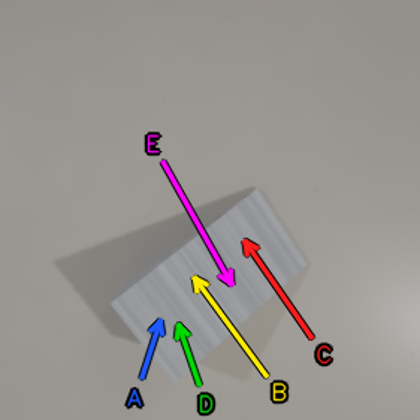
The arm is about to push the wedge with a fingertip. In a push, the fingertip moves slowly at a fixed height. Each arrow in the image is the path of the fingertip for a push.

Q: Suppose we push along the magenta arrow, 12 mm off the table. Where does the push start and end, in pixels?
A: From (163, 162) to (231, 283)

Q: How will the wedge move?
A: It slides, and turns clockwise by about 35° (seen from above).
